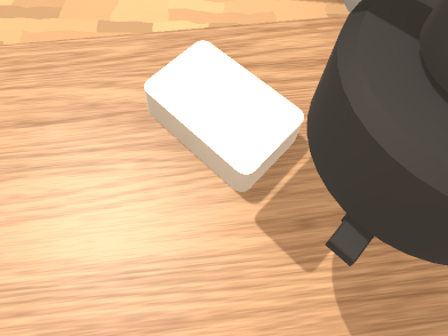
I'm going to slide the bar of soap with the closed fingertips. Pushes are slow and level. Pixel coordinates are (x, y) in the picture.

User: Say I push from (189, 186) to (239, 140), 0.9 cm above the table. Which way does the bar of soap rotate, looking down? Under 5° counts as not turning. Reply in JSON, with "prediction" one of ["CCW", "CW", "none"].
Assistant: {"prediction": "CCW"}
